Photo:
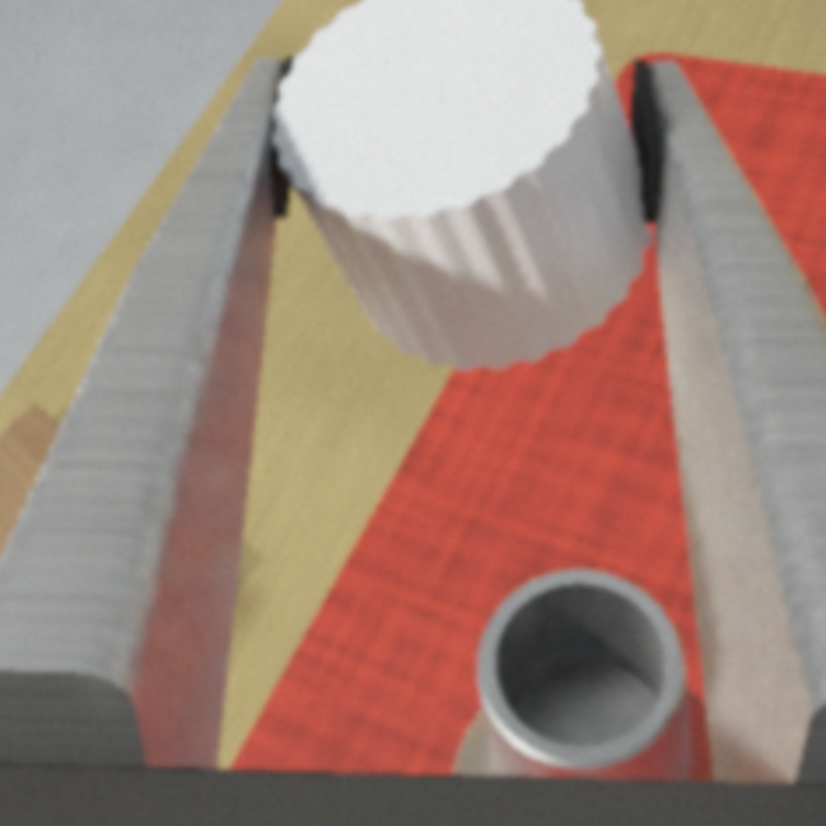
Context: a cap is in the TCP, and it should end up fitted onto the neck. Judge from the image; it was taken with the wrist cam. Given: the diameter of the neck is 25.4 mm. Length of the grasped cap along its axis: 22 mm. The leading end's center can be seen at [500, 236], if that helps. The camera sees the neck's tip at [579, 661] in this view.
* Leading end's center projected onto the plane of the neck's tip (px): [555, 620]
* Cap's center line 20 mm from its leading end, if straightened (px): [477, 83]
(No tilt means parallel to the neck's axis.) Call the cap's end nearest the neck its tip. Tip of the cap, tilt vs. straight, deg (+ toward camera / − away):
-4°
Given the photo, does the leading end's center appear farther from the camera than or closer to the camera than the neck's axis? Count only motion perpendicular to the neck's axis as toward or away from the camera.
Farther
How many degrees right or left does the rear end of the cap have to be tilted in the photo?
10° right.
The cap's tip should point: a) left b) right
a
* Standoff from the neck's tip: 69.3 mm
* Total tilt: 11°
